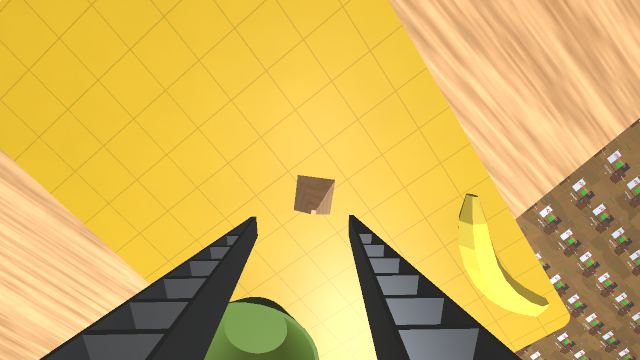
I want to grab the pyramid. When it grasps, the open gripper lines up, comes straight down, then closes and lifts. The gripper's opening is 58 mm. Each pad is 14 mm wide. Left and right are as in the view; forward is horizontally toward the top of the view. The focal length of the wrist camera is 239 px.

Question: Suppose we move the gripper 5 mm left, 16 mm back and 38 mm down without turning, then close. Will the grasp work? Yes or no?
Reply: No

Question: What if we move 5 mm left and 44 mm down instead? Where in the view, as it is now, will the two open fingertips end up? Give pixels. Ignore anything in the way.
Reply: [264, 202] and [336, 201]

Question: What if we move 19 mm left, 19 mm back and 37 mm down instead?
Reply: [246, 227] and [319, 226]

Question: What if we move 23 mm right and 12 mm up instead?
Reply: [291, 235] and [390, 234]

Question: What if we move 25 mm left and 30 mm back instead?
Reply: [222, 268] and [309, 266]

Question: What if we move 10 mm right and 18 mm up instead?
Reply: [267, 240] and [371, 239]

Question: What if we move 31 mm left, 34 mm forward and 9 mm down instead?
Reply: [208, 170] and [300, 169]

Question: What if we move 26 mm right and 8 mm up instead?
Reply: [297, 231] and [393, 230]
